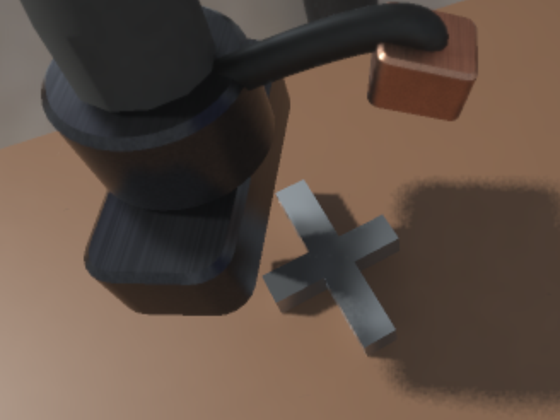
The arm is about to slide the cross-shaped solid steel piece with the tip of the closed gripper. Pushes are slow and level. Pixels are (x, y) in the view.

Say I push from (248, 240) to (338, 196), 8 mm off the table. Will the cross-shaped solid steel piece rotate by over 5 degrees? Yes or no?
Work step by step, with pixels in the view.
In the view, it goes mostly right.
The center of mass is at (333, 262).
The push's line passes above the center of mass.
Pushing right, above the center of mass, turns it clockwise.
Answer: Yes
